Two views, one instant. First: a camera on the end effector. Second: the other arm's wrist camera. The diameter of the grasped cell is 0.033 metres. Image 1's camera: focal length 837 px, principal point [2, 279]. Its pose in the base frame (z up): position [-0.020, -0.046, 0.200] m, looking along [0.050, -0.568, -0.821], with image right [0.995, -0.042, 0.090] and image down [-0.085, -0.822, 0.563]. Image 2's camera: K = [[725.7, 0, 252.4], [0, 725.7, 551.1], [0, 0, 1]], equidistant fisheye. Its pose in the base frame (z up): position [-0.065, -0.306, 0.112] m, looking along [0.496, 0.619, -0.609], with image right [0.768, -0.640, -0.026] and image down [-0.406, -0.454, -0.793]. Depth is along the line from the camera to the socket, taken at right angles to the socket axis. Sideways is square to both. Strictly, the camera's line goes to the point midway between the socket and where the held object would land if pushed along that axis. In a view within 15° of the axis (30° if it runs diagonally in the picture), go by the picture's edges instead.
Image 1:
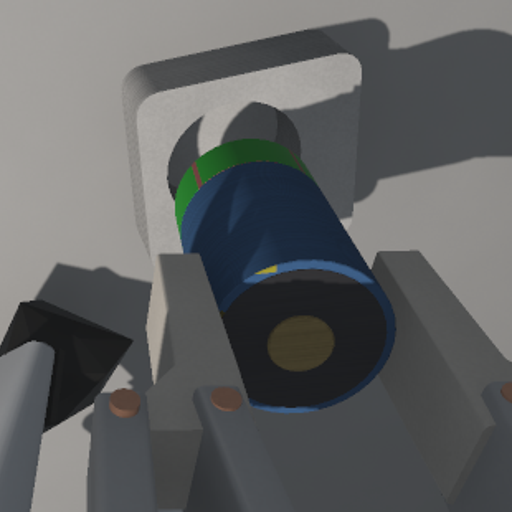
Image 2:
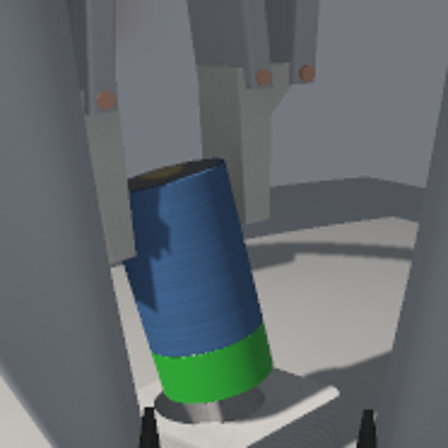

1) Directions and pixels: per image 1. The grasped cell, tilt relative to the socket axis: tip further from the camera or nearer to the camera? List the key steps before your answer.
If it were straight, the grasped cell would be seen about 36° from end-on
It's seen about 26° from end-on
Its back end leans 36 - 26 = 10° nearer to the camera, so its tip points further from the camera
Final answer: Further
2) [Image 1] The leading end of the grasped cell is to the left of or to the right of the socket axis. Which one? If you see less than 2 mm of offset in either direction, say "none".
Left
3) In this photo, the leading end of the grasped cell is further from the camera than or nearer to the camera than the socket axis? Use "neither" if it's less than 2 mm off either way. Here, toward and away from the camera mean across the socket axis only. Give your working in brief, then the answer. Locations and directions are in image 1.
Image 1: tip at [243, 202], socket at [234, 165]
Image 2: tip at [218, 376], socket at [209, 399]
Let g be the gap along the axis, d the offset away from image 1's camera, and s the offset to the right in image 1
s ≈ -3.2 mm
In image 1 it looks 8.7 mm out along the axis: 0.55 g + 0.83 d + 0.01 s = 8.7
In image 2 it looks 6.6 mm out along the axis: 0.9 g - 0.14 d + 0.4 s = 6.6
Solving: g = 9.4 mm, d = 4.3 mm
Final answer: Further
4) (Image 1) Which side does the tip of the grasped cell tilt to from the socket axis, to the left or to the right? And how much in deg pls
Right, 5°
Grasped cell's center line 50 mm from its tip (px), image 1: [286, 309]
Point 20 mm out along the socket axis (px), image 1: [261, 204]
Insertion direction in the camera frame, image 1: [-0.09, -0.56, 0.82]
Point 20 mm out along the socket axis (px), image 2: [205, 337]
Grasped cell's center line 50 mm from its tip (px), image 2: [173, 213]
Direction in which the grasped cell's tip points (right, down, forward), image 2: [0.22, 0.75, 0.62]
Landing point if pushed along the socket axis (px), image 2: [219, 405]
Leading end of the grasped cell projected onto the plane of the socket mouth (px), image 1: [231, 184]
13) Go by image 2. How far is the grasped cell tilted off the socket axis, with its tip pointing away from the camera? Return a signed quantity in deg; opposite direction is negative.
1
